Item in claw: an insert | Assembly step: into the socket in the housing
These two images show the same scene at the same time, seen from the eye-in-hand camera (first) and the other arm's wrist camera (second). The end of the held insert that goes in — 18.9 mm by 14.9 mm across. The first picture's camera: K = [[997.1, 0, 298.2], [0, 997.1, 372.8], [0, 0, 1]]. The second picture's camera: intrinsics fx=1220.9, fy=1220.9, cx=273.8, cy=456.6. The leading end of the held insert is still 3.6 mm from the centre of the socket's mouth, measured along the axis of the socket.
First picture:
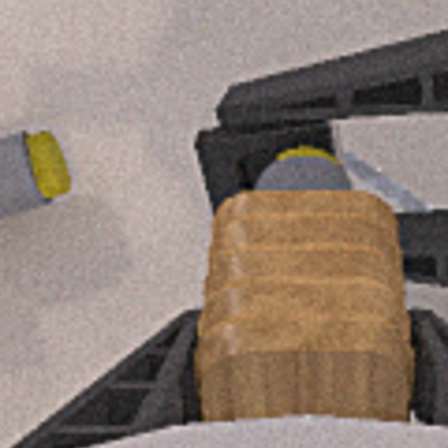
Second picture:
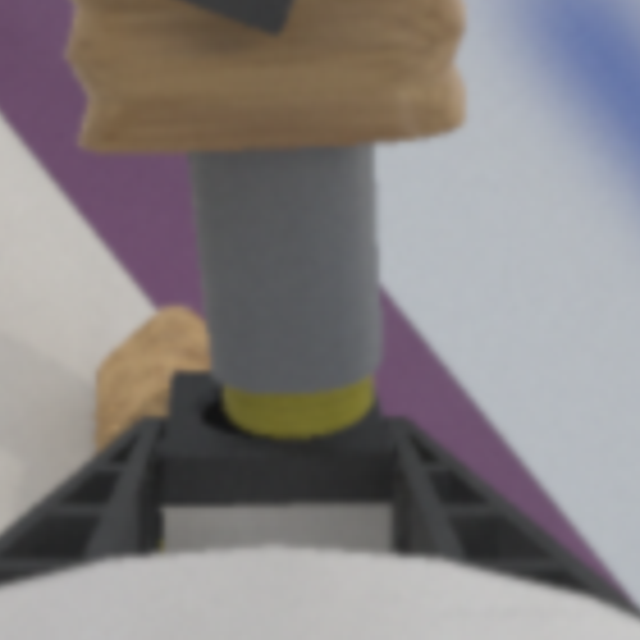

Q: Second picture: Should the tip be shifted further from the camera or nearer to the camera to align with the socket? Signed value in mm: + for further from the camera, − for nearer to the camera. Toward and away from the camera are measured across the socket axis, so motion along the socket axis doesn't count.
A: +7.7
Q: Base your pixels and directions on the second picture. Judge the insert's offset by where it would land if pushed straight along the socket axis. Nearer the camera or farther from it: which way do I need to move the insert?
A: Farther from it.
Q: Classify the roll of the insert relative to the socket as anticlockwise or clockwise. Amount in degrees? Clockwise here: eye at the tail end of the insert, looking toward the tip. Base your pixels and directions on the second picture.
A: clockwise, 10°
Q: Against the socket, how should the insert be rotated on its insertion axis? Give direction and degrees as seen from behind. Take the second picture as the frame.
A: Anticlockwise 10°
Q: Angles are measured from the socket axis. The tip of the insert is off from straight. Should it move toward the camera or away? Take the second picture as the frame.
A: toward
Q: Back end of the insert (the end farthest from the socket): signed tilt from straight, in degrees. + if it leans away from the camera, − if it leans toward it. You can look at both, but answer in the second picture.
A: -3°
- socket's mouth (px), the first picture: [273, 195]
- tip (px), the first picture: [304, 185]
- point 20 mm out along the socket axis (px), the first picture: [265, 240]
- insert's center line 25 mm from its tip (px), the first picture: [304, 251]
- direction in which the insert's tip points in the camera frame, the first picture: [0.00, -0.66, 0.75]
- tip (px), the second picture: [299, 404]
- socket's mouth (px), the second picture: [274, 407]
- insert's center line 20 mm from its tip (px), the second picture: [289, 254]
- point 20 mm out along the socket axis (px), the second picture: [275, 263]
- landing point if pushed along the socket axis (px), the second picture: [299, 430]
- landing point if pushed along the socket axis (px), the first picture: [305, 177]
